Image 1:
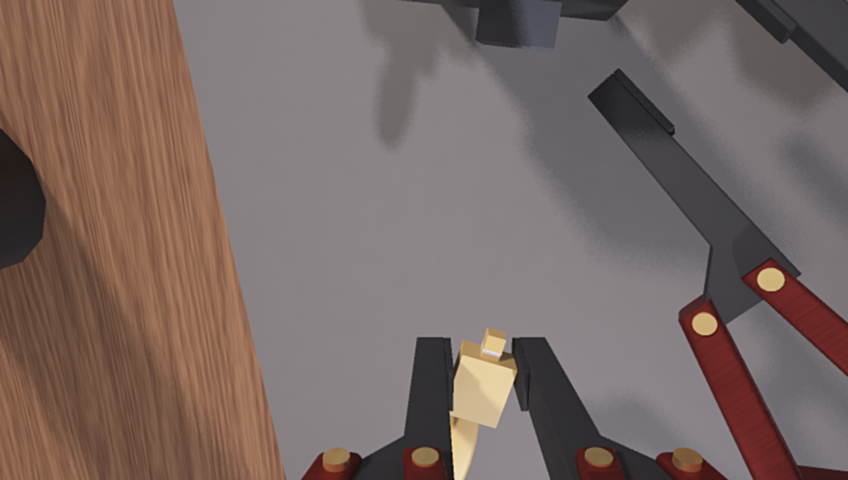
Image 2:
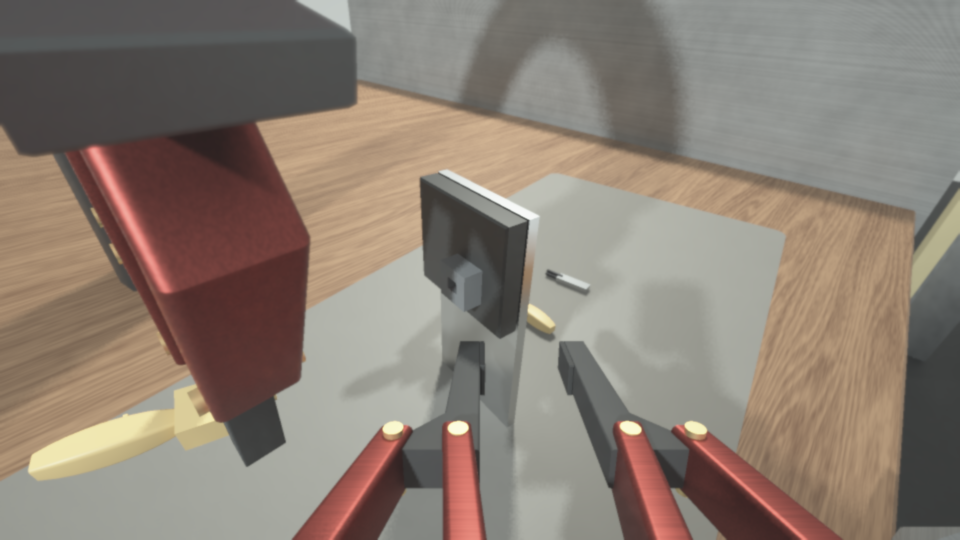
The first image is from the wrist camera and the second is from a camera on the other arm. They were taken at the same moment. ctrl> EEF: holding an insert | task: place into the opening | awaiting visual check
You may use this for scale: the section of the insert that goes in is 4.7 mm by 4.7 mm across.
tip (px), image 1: (496, 333)
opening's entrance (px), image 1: (516, 46)
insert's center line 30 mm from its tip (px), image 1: (461, 432)
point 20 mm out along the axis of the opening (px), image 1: (501, 143)
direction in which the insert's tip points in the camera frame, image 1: [0.27, -0.92, -0.30]
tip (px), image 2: (274, 389)
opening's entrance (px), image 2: (451, 285)
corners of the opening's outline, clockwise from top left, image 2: (447, 277), (455, 283), (455, 294), (448, 288)
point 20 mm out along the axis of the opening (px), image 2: (405, 305)
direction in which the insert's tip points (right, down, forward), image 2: [0.87, -0.23, 0.43]
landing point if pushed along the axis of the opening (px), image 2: (460, 305)
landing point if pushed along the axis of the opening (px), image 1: (544, 51)
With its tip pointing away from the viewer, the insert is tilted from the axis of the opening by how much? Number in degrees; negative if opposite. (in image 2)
-6.2
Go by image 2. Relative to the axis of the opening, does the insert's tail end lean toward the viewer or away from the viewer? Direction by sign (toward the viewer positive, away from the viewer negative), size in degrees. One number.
-6.2
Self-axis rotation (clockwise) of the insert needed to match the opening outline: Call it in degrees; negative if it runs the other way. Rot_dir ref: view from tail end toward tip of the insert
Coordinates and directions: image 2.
-7.4
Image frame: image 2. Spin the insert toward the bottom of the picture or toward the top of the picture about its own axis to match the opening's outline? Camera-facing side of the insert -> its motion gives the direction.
up
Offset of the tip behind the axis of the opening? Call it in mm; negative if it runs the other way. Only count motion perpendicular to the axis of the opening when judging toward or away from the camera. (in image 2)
-0.3
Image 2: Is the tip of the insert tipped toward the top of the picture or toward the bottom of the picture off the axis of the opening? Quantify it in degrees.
down, 6.7°
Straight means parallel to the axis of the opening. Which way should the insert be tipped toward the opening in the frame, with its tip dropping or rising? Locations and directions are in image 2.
rising
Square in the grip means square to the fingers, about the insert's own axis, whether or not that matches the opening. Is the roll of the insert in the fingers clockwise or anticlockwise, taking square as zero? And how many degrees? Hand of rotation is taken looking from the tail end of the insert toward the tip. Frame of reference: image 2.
anticlockwise, 4.5°
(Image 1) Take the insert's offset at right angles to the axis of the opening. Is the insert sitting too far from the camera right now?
Yes
